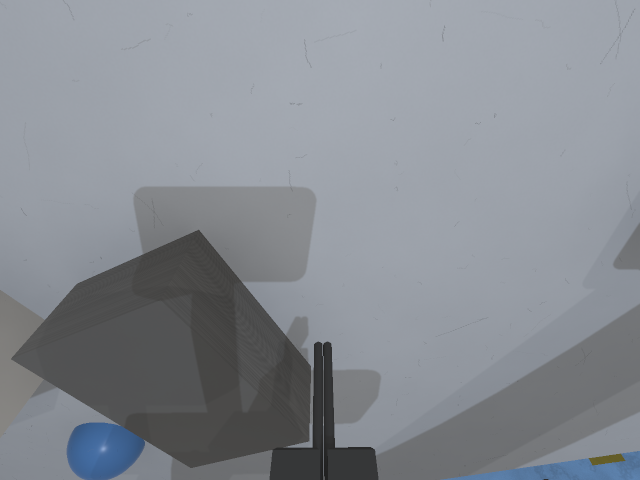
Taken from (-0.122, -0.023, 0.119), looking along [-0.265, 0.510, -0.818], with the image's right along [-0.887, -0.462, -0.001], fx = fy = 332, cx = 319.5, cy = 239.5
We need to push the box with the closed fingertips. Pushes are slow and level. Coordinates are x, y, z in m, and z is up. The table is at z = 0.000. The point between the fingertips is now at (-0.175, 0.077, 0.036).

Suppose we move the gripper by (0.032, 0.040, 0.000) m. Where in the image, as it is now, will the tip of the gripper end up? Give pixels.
(215, 383)

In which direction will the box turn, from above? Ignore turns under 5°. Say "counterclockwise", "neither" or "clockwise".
neither
